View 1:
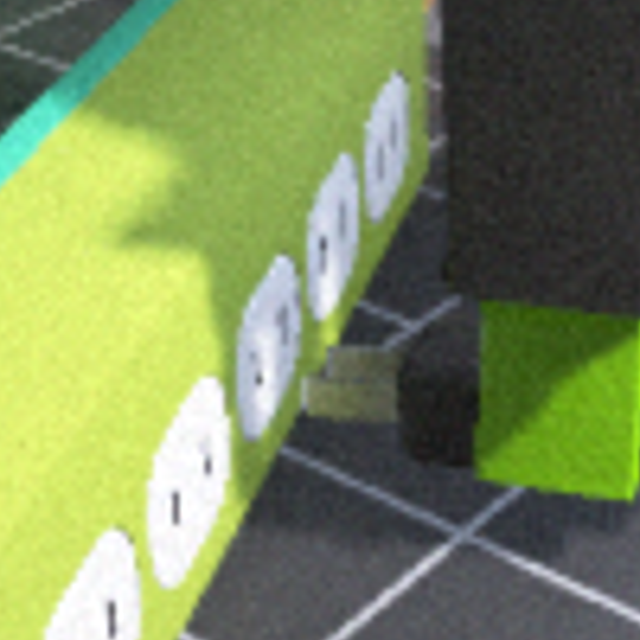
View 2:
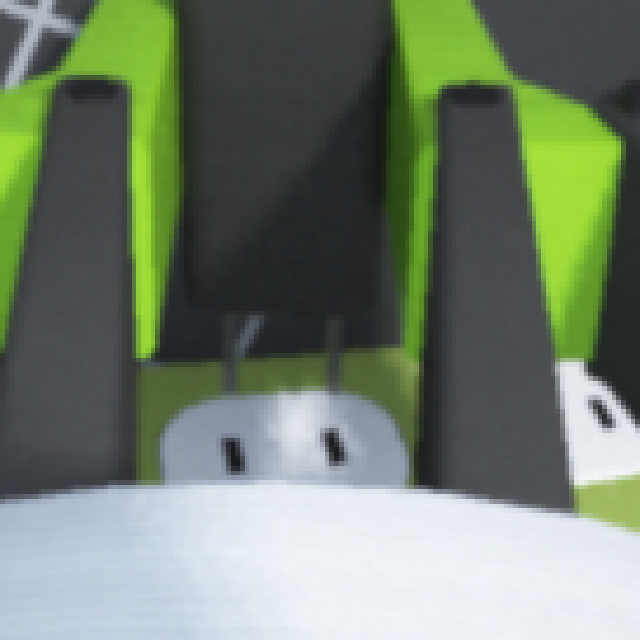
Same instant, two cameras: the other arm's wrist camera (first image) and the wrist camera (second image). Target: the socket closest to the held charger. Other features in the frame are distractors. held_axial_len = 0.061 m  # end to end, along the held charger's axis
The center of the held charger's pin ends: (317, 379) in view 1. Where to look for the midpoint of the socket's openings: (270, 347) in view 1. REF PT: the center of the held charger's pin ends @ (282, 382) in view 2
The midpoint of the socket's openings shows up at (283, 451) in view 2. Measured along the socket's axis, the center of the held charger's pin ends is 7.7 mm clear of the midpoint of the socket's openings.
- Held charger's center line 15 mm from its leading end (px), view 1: (408, 385)
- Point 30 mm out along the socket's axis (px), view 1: (454, 369)
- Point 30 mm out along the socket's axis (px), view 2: (289, 254)
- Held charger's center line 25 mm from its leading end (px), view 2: (283, 218)
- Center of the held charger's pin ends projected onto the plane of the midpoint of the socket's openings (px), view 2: (280, 428)
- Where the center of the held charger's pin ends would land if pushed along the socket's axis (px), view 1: (271, 373)
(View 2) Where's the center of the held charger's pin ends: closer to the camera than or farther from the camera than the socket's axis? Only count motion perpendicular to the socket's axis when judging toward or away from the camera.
Farther
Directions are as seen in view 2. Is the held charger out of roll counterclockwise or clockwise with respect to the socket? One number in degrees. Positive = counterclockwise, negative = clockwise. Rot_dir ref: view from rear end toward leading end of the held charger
-10
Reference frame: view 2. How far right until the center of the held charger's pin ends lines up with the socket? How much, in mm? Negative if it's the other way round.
+0.5
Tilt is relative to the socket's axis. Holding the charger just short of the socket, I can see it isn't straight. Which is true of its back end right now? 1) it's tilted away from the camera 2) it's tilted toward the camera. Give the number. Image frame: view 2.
2
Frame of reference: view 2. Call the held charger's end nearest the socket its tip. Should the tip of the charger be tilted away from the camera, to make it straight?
No
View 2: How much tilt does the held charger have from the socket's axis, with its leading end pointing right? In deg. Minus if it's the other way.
+1
